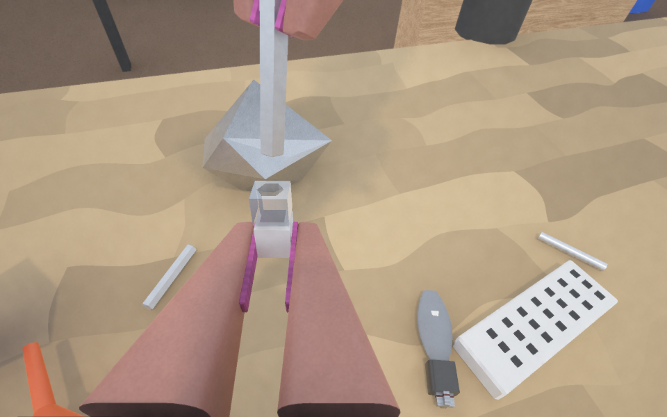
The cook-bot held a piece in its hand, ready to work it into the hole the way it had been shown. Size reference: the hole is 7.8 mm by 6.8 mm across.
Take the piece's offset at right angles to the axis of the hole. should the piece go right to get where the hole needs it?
no
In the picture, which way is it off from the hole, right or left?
right
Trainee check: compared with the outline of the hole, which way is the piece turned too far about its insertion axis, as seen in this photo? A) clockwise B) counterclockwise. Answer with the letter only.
A
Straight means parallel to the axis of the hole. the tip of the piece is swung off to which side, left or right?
left
